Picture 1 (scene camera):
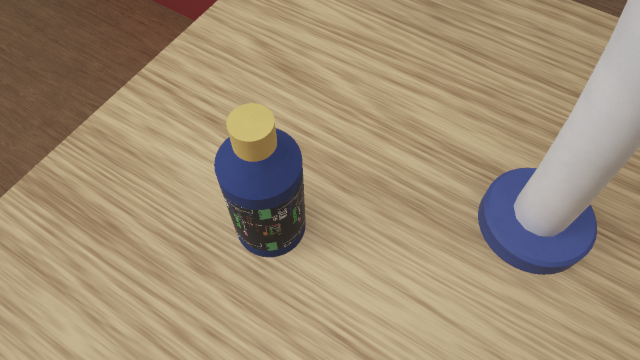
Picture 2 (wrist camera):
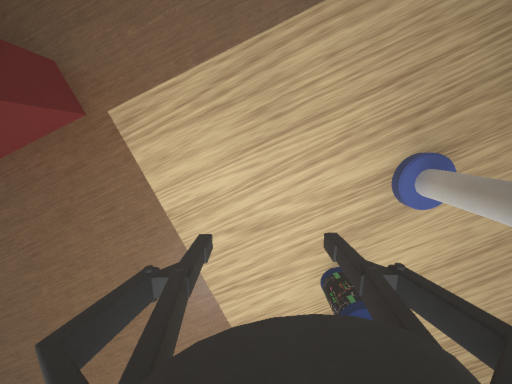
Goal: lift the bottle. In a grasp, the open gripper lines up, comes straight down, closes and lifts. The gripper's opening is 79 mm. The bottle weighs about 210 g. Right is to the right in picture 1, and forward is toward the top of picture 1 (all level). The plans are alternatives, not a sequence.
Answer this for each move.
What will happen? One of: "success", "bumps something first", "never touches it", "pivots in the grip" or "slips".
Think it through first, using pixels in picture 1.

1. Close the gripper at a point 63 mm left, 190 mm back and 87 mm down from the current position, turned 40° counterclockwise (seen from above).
Open fingertips: (214, 106) and (328, 133)
Their height above the table: 114 mm
Way in: clear.
Between the pads: nothing. They close 1 mm to the side of it.
Answer: never touches it

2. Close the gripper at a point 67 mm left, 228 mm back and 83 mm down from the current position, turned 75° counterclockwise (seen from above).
Open fingertips: (196, 183) and (321, 148)
Their height above the table: 118 mm
Way in: clear.
The fingers overlap it by 24 mm from their tips.
They meet a corner or a slope.
That's too steep for friction to hold.
Answer: slips

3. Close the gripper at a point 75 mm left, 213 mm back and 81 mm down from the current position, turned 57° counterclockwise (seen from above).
Open fingertips: (185, 143) and (311, 142)
Their height above the table: 120 mm
Way in: clear.
The fingers overlap it by 22 mm from their tips.
Width at the pads: 28 mm
Once gripped, the pads press on it head-on.
Weight: about 210 g
Center of mass: (264, 190), 0 mm horizontally from the middle of where it's gripped
The pads can hold that.
Answer: success

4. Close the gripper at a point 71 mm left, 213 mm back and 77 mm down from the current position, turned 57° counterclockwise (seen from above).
Open fingertips: (189, 139) and (317, 139)
Their height above the table: 124 mm
Way in: clear.
The fingers overlap it by 18 mm from their tips.
Width at the pads: 27 mm
Once gripped, the pads press on it head-on.
Weight: about 210 g
Center of mass: (264, 190), 0 mm horizontally from the middle of where it's gripped
The pads can hold that.
Answer: success

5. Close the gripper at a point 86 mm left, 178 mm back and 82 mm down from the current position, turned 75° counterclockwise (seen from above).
Open fingertips: (176, 115) and (293, 85)
Their height above the table: 119 mm
Way in: clear.
Between the pads: nothing. They close 18 mm to the side of it.
Answer: never touches it
